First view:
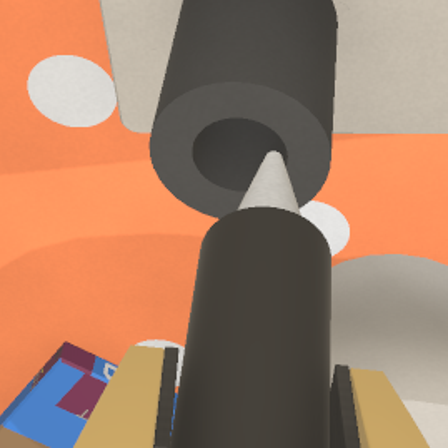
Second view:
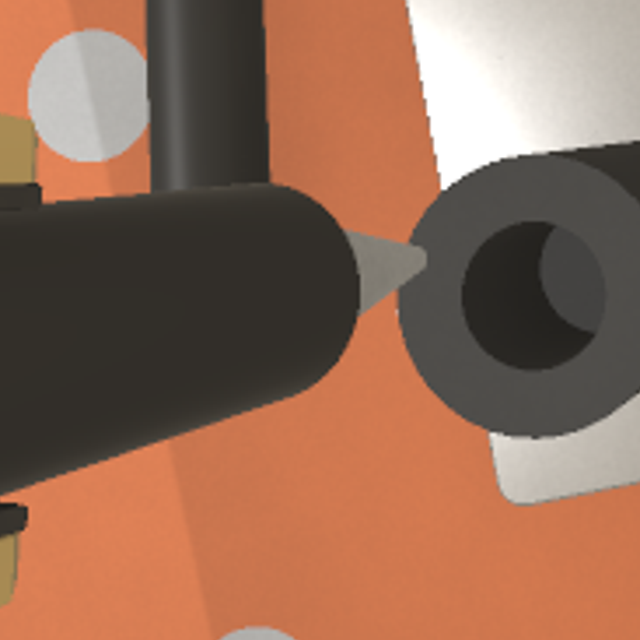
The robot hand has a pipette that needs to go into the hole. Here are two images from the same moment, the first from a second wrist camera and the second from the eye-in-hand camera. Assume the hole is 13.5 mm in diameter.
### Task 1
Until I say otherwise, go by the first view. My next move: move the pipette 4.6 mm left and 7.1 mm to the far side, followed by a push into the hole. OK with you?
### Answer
Not yet. Swing the pipette's back end 4.7 deg to the far side, pivoting on its leading end. Then make that move, and push it straight in.
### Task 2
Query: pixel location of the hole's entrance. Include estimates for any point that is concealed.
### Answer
[239, 155]
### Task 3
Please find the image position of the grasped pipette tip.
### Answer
[273, 157]
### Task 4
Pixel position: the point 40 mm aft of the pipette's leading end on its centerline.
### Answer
[254, 386]
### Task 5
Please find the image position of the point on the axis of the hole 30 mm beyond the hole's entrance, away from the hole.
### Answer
[216, 317]
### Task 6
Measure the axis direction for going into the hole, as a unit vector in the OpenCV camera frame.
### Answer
[0.09, -0.64, 0.76]
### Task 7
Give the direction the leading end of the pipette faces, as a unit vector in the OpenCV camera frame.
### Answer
[0.07, -0.58, 0.81]
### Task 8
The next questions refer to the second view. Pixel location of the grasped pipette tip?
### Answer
[415, 259]
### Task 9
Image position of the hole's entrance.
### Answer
[533, 295]
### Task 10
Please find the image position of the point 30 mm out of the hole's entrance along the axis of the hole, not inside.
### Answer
[366, 362]
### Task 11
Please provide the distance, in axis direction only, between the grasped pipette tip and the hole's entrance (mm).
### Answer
7.9 mm
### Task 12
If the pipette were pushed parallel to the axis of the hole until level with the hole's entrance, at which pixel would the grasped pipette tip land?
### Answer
[456, 248]
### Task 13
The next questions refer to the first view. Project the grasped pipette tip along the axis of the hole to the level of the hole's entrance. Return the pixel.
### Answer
[277, 120]
